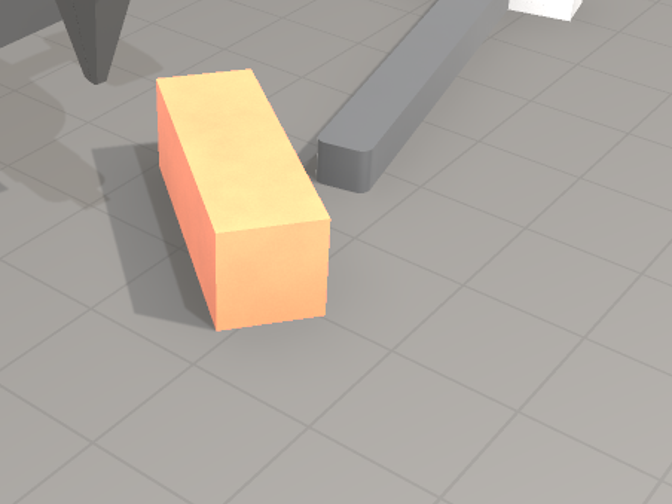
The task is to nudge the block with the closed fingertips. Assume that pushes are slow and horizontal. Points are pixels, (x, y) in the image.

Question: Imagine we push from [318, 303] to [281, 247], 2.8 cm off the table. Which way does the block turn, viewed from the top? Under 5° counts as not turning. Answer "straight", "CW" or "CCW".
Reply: straight
